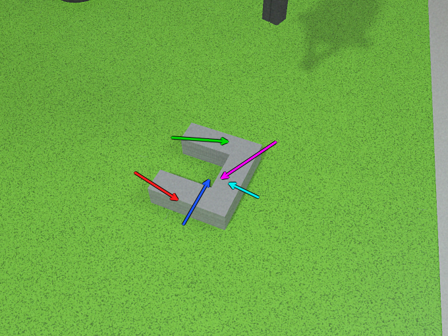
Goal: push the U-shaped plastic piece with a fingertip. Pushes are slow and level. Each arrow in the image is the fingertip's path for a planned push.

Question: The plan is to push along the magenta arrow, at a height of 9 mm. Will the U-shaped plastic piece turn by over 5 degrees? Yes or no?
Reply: Yes
